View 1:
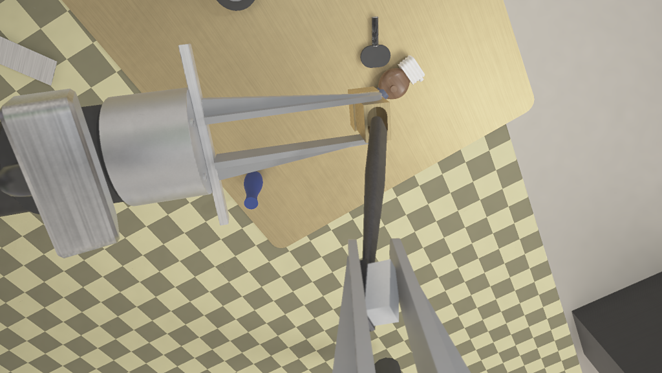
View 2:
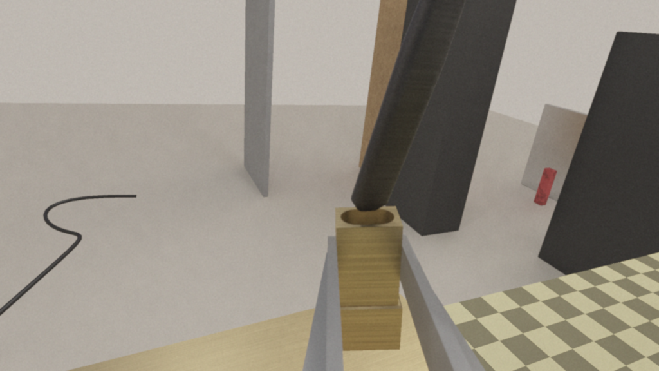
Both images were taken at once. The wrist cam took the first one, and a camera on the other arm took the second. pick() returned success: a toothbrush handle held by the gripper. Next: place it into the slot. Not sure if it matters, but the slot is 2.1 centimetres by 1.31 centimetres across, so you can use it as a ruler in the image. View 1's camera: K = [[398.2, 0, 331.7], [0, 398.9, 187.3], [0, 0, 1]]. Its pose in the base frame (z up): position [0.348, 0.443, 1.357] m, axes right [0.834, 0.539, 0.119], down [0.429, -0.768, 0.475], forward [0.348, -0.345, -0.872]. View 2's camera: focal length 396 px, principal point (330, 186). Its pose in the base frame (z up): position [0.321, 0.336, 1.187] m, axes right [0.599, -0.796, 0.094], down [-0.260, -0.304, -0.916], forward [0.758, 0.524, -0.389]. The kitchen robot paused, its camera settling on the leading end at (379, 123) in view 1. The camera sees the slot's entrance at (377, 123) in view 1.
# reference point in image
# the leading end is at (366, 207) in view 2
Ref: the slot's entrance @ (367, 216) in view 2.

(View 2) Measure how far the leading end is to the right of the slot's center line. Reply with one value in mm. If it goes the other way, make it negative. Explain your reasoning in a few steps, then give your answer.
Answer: Leading end at (366, 207), slot at (367, 216)
Gap along the axis ≈ 3.9 mm
Pushed straight in, it lands at (366, 216)
Its miss has a component of 0.9 px to the left
Scale that way ≈ 2.58 px/mm
Offset = 0.9 / 2.58 = 0.3 mm
Answer: -0.3
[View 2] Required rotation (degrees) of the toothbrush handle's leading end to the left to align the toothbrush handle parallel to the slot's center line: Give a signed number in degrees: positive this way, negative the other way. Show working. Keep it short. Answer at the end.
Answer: Leading end at (366, 207)
50 mm back along its center line: (410, 88)
If it were straight, that would be at (369, 73)
The difference has a component of 40.1 px to the right
At about 3.13 px/mm, that's 40.1 / 3.13 = 12.8 mm
Its back end leans asin(12.8 / 50) = 15° that way, so its leading end points to the left
Answer: -15
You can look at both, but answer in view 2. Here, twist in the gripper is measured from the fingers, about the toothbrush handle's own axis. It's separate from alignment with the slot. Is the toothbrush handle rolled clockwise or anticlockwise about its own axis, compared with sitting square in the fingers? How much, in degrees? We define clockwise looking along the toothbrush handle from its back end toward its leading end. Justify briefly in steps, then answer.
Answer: Across its leading end, its midline runs from (356, 208) to (377, 206)
Square in the fingers, that would run from (355, 204) to (378, 209)
So it's rolled about 24° anticlockwise
Answer: anticlockwise, 24°
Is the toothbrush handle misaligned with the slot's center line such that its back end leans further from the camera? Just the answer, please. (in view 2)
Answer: no
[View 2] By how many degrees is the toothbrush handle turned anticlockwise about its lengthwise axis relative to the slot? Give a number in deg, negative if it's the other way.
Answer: 20
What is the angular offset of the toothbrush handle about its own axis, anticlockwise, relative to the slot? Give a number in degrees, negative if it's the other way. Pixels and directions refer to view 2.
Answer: 20
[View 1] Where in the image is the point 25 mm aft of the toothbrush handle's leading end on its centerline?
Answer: (377, 143)
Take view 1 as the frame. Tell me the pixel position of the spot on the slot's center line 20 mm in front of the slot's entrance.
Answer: (384, 130)
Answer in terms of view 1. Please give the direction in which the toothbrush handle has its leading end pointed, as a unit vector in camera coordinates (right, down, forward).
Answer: [0.13, -0.60, 0.79]
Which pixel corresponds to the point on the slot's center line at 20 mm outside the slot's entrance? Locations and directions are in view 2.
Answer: (368, 168)
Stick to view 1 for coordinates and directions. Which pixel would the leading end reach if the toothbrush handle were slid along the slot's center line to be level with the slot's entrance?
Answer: (377, 122)
